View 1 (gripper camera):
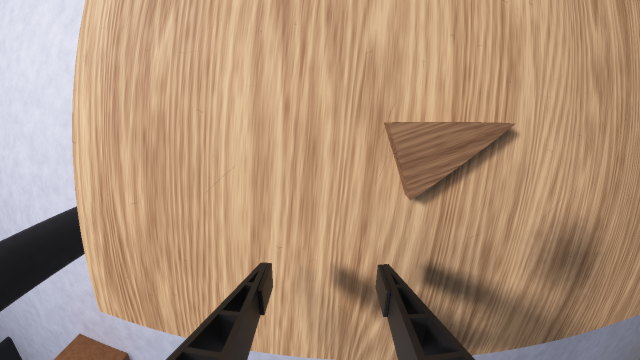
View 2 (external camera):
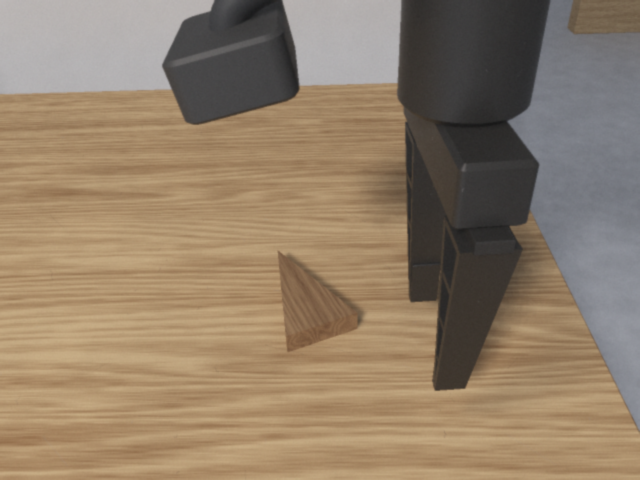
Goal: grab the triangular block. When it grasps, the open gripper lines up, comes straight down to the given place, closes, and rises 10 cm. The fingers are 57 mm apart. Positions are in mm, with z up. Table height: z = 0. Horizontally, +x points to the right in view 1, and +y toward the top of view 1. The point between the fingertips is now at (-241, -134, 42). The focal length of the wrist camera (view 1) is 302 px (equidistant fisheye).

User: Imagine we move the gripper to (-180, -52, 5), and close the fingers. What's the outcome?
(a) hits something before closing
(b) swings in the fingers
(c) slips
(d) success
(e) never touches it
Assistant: a
